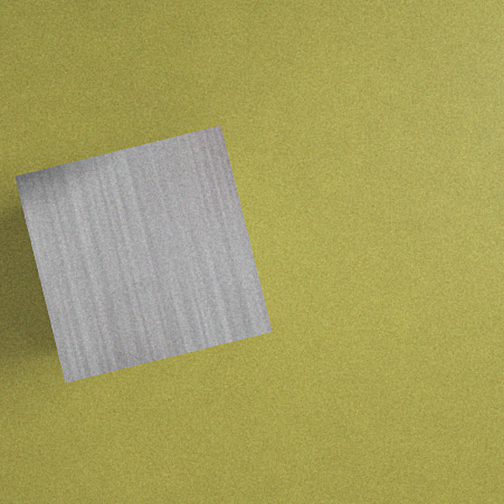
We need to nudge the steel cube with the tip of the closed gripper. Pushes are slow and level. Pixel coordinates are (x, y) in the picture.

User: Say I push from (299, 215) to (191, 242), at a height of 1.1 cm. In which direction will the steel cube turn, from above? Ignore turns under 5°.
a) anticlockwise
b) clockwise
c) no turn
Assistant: c

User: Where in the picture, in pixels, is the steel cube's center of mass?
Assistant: (144, 253)
